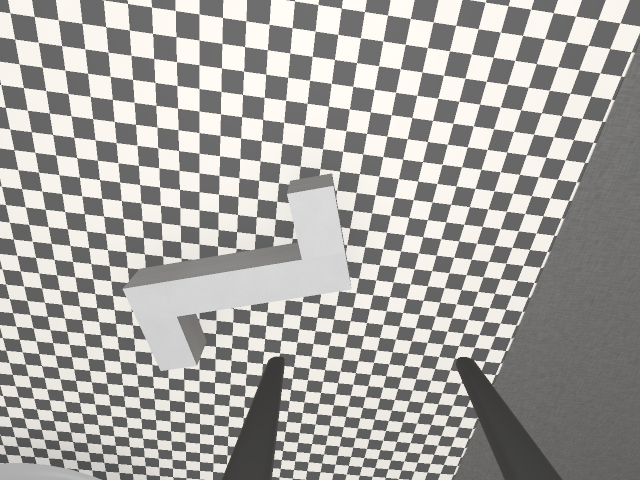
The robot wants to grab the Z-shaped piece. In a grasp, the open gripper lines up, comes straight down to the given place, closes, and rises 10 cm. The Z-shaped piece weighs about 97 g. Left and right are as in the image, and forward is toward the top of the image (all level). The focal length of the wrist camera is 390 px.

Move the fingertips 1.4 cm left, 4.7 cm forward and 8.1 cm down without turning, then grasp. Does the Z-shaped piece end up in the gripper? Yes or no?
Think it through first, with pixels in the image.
Open fingertips: (268, 188) and (395, 188)
Their height above the table: 0.6 cm
Way in: clear.
The fingers overlap it by 1.7 cm from their tips.
Width at the pads: 2.3 cm
Once gripped, the pads press on it about 5° from head-on.
Weight: about 97 g
Center of mass: (240, 278), 6.8 cm horizontally from the middle of where it's gripped
The pads can hold that.
Answer: Yes
